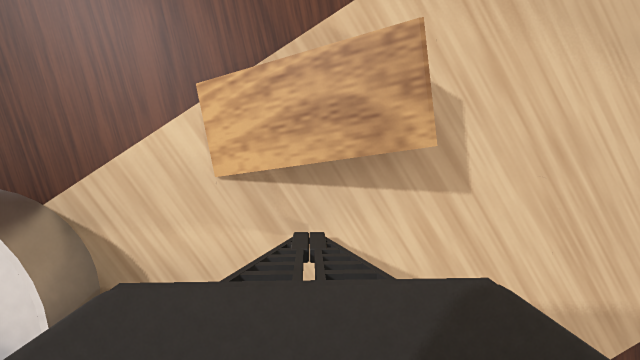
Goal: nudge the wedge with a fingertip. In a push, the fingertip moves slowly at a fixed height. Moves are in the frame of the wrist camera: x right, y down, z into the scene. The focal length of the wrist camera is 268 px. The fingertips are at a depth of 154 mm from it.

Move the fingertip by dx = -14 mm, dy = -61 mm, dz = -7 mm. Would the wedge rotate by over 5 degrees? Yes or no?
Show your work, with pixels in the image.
The push goes from [309, 237] to [283, 130].
In the image, it goes mostly up.
The center of mass is at [332, 108].
The push's line passes left of the center of mass.
Pushing up, left of the center of mass, turns it clockwise.
Answer: Yes

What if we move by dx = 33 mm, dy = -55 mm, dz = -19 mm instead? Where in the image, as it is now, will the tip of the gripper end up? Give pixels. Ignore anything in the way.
[373, 136]

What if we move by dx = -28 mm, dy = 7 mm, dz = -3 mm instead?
[259, 250]

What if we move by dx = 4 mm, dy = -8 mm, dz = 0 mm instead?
[315, 223]
